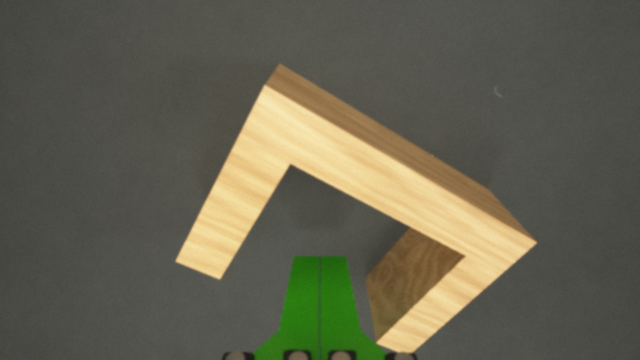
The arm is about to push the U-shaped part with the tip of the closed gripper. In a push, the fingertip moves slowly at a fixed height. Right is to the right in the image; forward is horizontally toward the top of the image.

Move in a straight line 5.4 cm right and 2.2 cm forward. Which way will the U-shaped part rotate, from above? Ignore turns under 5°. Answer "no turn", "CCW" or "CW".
CCW

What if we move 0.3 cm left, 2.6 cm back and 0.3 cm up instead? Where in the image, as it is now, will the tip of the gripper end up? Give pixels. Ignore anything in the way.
(313, 326)

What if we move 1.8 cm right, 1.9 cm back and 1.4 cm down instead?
(361, 281)
